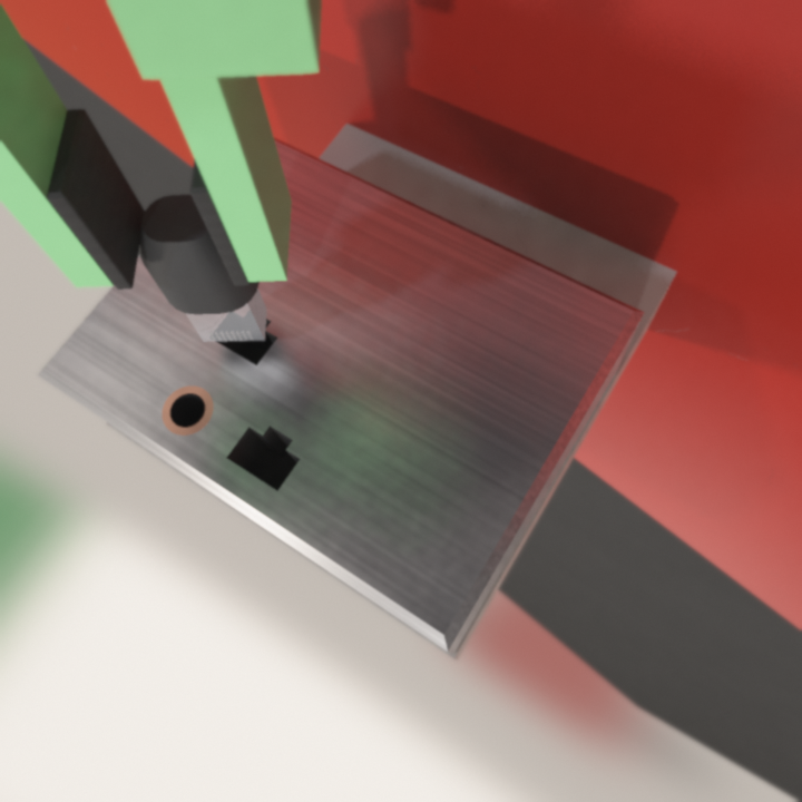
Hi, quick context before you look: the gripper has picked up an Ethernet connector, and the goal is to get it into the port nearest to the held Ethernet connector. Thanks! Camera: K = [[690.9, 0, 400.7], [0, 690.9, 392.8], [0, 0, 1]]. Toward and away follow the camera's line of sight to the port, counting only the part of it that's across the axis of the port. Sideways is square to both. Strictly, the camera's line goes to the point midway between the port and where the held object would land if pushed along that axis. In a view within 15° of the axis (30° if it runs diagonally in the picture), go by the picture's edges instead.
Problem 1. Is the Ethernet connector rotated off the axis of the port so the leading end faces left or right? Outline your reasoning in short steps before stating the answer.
Leading end at [235, 326]
30 mm back along its center line: [184, 229]
If it were straight, that would be at [172, 234]
The difference has a component of 13.5 px right
At about 6.72 px/mm, that's 13.5 / 6.72 = 2.0 mm
Its back end leans asin(2.0 / 30) = 4° that way, so its leading end points left
Final answer: Left

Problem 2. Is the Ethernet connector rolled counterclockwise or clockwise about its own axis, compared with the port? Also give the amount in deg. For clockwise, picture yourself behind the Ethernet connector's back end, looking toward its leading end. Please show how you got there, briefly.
Across its leading end, its midline runs from [205, 327] to [266, 325]
Matched to the port, that would run from [212, 312] to [259, 340]
So it's rolled about 34° counterclockwise
Final answer: Counterclockwise, 34 deg

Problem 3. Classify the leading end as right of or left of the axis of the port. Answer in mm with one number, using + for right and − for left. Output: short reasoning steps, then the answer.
Leading end at [235, 326], port at [243, 337]
Gap along the axis ≈ 4.8 mm
Pushed straight in, it lands at [243, 337]
Its miss has a component of 0.3 px right
Scale that way ≈ 5.14 px/mm
Offset = 0.3 / 5.14 = 0.1 mm
Final answer: 0.1
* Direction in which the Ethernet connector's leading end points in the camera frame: [0.04, 0.40, 0.92]
